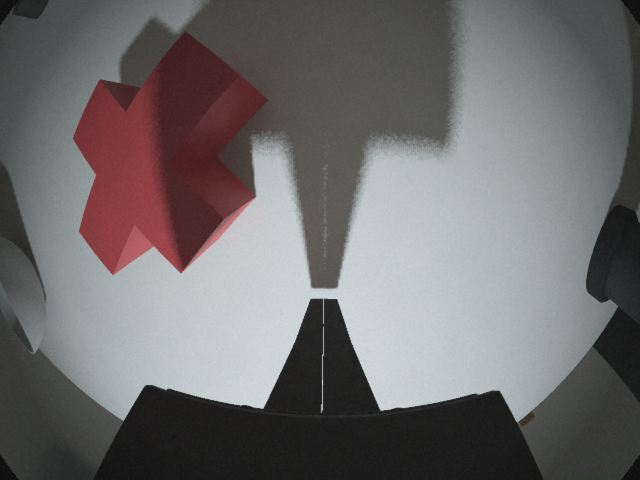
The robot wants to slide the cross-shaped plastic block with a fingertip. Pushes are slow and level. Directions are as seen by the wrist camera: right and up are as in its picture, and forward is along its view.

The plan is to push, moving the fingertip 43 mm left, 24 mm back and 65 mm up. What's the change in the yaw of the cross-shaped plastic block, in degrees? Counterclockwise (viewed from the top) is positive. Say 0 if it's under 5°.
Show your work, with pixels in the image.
The push goes from [323, 302] to [216, 149].
In the image, it goes mostly up.
The center of mass is at [156, 163]. Projected to the push's height, it's at [172, 161].
The push's line passes right of the center of mass.
Pushing up, right of the center of mass, turns it counterclockwise.
Answer: 22
